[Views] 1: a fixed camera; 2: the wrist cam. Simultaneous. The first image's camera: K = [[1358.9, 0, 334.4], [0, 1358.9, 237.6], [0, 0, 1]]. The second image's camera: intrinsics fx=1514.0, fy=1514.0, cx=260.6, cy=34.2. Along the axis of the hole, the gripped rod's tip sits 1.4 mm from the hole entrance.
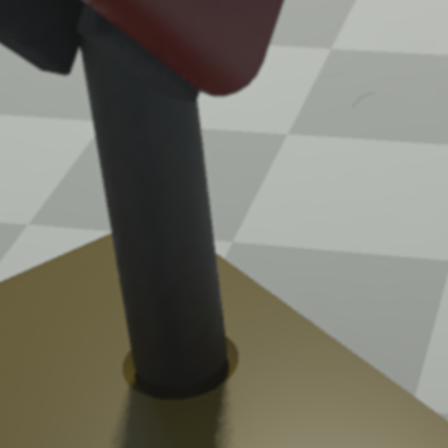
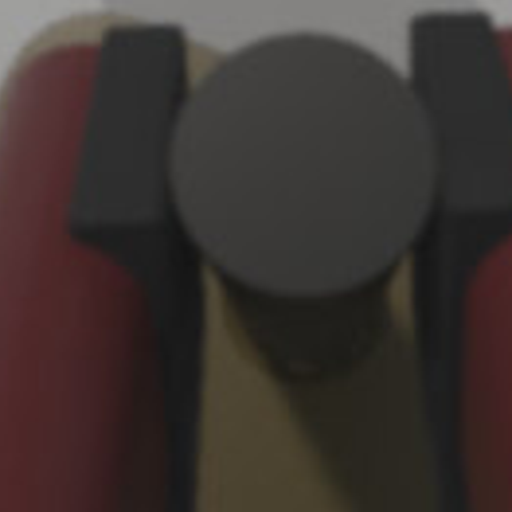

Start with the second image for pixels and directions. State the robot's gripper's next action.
It's lined up and straight, so slide it straight in.
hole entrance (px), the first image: (180, 361)
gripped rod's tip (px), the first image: (180, 355)
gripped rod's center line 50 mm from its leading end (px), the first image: (143, 97)
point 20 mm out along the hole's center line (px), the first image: (166, 266)
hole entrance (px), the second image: (305, 297)
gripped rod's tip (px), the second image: (305, 295)
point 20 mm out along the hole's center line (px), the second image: (304, 278)
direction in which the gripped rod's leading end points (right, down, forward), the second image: [0.03, 0.26, 0.96]
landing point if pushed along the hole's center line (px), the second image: (306, 296)
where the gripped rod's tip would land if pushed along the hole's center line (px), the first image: (181, 362)
